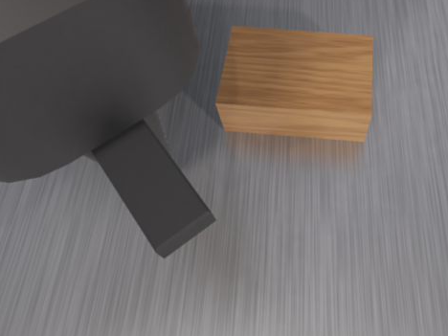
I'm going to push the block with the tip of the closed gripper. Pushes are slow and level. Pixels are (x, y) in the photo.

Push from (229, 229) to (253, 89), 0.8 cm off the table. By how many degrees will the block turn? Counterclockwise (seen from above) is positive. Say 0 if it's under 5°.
-33
